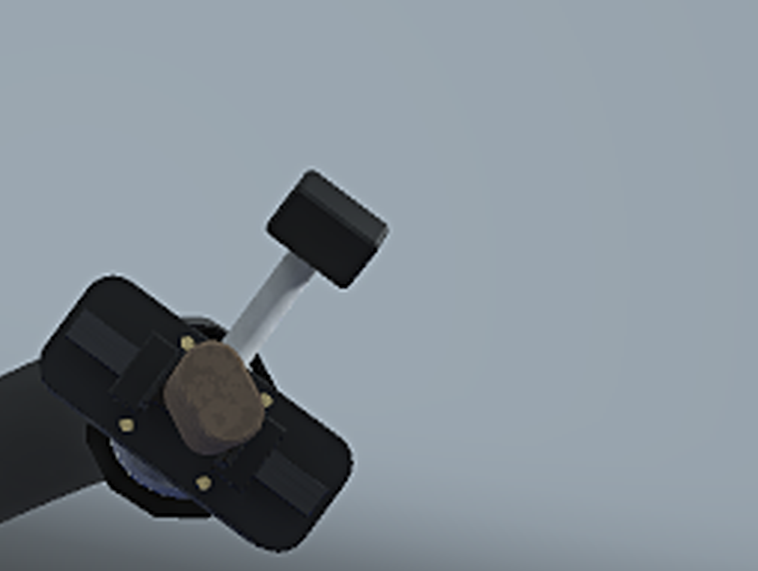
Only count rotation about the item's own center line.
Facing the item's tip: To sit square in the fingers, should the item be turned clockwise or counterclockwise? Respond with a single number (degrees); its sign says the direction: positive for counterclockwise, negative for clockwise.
26
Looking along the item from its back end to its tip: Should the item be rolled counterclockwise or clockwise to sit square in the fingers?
Clockwise
